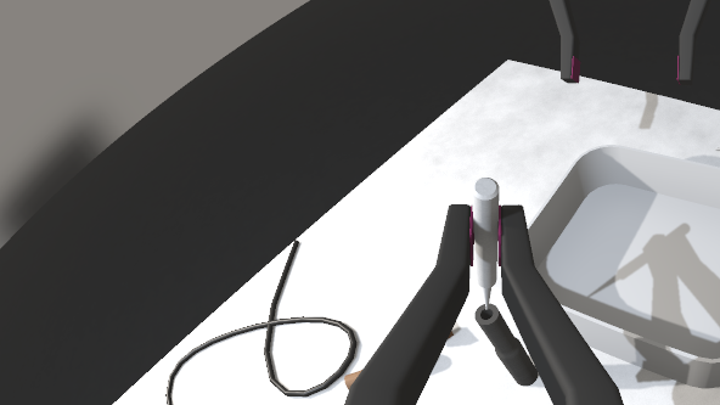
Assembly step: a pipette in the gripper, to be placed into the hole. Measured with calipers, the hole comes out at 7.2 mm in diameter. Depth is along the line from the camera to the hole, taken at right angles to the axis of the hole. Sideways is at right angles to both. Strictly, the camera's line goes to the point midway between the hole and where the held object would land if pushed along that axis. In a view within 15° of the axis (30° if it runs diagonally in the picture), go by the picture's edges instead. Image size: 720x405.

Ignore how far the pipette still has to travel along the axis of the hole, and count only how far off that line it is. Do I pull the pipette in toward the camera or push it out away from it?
Push it out away from the camera, 3.3 mm.

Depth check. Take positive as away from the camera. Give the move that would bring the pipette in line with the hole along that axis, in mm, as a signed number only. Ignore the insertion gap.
+3.3

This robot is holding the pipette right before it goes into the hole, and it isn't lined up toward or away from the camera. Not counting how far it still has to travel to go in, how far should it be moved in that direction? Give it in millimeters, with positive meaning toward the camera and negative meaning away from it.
-3.3 mm

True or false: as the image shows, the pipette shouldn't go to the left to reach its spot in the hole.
False

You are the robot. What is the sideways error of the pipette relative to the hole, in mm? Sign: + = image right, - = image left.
+1.7 mm

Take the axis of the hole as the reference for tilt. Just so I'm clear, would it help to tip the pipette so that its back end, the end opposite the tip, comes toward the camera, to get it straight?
No

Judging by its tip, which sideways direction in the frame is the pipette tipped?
Left

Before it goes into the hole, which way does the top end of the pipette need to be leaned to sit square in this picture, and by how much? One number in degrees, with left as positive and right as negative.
10°
